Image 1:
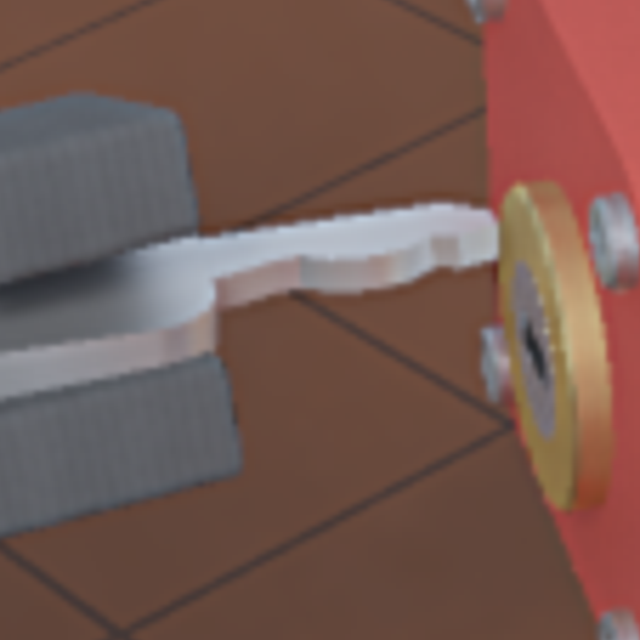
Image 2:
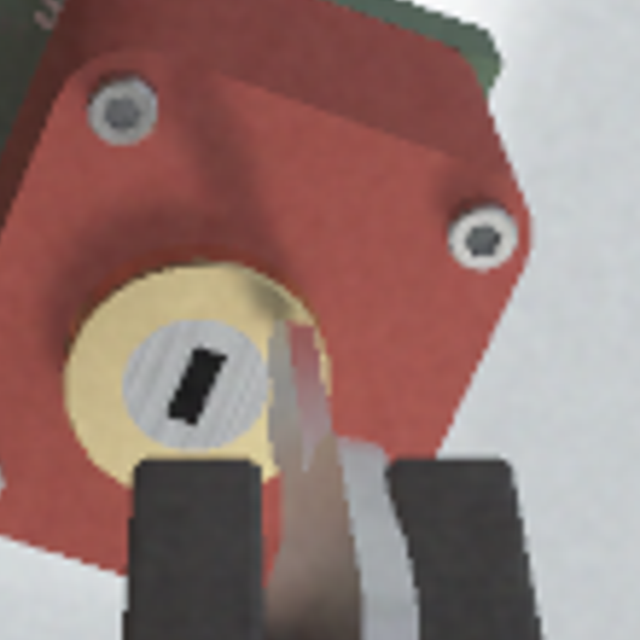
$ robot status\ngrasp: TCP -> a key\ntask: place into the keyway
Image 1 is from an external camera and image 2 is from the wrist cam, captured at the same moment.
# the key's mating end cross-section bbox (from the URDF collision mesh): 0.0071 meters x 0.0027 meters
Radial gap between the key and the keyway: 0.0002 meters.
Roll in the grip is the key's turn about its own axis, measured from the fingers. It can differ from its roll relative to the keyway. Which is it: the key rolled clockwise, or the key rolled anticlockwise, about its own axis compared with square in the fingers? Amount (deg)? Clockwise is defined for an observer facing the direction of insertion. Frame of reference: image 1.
Clockwise, 17°

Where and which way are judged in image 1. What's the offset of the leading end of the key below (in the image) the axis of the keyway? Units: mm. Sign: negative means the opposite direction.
-9

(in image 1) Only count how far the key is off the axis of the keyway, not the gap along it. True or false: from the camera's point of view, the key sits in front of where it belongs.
False
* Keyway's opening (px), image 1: (534, 350)
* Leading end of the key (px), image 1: (495, 234)
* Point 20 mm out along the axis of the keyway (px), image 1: (262, 394)
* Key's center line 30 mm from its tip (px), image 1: (89, 294)
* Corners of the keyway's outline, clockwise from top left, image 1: (522, 305), (546, 360), (547, 395), (523, 340)
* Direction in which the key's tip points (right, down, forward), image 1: [0.99, -0.15, 0.04]
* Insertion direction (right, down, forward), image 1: [0.99, -0.16, 0.03]
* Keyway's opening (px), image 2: (195, 385)
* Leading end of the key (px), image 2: (285, 335)
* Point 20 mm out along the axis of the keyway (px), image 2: (200, 567)
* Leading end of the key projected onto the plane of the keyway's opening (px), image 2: (284, 328)
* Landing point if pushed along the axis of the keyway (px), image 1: (507, 232)

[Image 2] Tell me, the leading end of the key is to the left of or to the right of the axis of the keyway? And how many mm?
Right, 8 mm

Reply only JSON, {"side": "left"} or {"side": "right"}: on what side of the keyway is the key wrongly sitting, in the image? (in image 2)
{"side": "right"}
